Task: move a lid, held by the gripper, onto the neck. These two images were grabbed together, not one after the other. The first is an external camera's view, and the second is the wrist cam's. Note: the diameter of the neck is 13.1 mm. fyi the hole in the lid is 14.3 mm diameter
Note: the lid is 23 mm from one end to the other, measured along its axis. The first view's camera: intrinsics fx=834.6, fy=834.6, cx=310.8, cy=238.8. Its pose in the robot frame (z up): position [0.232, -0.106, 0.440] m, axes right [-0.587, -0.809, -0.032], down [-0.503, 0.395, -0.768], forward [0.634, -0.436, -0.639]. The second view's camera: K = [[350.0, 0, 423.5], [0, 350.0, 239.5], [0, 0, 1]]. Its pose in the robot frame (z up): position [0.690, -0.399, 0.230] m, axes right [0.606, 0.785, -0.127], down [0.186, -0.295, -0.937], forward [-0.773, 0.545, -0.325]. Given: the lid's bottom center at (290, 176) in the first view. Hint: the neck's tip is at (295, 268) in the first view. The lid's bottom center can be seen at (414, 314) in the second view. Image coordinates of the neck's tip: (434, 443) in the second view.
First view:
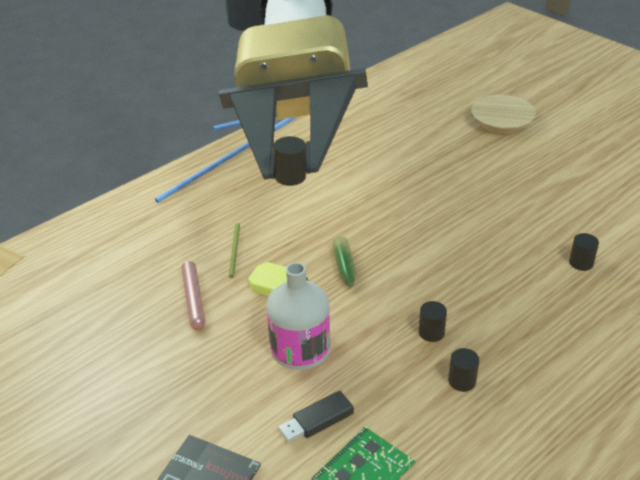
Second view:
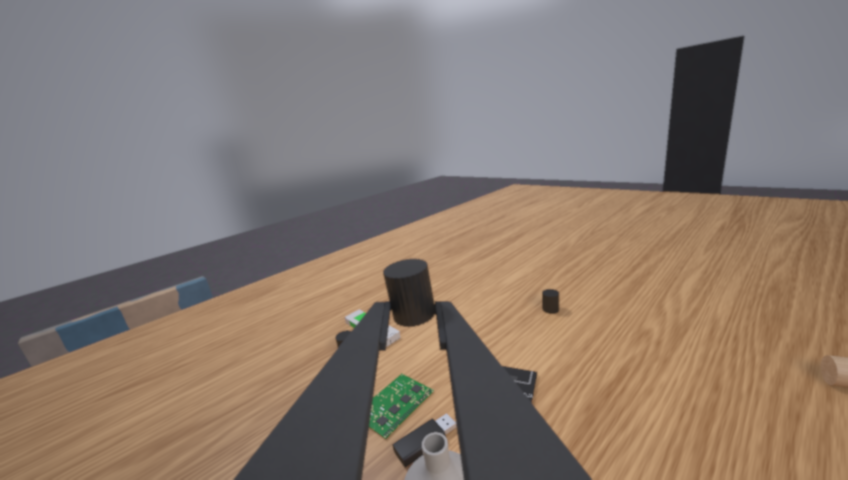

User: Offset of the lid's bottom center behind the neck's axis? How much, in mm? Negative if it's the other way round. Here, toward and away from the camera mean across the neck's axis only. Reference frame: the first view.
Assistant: -0.8
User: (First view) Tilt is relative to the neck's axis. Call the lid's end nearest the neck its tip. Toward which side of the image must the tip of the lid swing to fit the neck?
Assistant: Right
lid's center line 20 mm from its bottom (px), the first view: (290, 148)
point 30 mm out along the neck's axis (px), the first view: (293, 233)
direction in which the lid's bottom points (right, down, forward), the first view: [-0.01, 0.77, 0.64]
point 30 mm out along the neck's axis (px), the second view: (427, 396)
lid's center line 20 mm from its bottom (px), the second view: (406, 273)
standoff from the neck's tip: 74.5 mm
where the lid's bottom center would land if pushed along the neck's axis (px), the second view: (434, 441)
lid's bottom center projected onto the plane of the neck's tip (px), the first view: (295, 269)
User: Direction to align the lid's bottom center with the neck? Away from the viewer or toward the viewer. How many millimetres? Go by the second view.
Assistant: toward, 0.8 mm
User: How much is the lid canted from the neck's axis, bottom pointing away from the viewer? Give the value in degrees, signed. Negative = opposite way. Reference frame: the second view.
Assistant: 0
